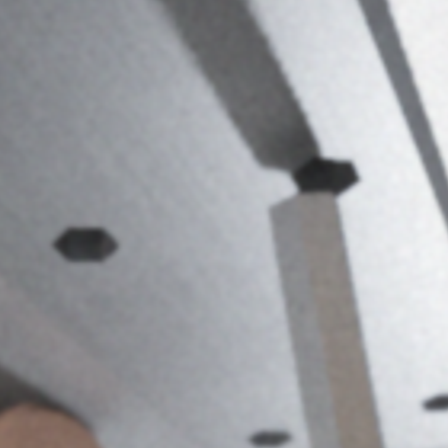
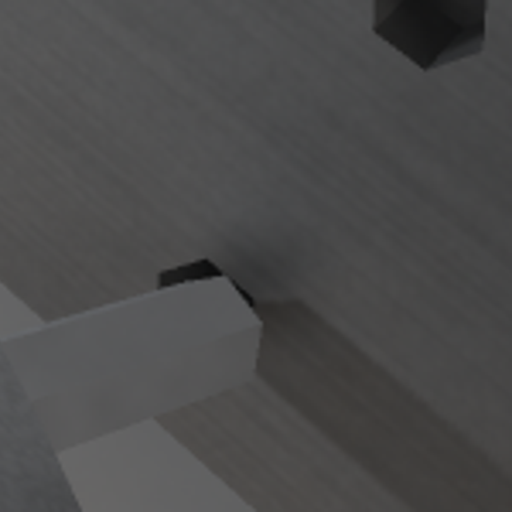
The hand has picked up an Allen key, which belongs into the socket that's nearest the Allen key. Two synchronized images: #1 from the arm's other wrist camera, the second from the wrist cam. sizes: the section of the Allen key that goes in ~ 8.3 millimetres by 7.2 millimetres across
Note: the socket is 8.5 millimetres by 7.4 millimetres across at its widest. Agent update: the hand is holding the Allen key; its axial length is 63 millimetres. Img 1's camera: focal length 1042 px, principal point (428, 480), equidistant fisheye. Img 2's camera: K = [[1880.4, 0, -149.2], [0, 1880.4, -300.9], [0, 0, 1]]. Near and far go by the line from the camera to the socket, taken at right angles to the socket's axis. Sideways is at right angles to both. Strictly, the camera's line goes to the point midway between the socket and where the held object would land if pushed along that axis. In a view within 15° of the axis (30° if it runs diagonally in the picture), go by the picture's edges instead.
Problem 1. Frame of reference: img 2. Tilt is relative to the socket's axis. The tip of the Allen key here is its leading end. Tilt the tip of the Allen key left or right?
Left
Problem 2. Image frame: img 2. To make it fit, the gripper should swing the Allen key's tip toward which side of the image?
Left
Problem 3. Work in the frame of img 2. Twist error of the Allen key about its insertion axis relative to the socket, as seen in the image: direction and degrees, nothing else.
clockwise 3°
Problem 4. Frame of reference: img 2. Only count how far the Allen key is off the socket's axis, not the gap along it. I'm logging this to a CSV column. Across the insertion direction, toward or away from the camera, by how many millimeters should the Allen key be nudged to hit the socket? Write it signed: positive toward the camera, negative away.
-2
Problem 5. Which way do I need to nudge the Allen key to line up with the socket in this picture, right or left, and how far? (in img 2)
Left, 2 mm
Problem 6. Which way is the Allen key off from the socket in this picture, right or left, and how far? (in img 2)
Right, 2 mm
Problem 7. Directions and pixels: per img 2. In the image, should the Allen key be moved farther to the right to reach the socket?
No
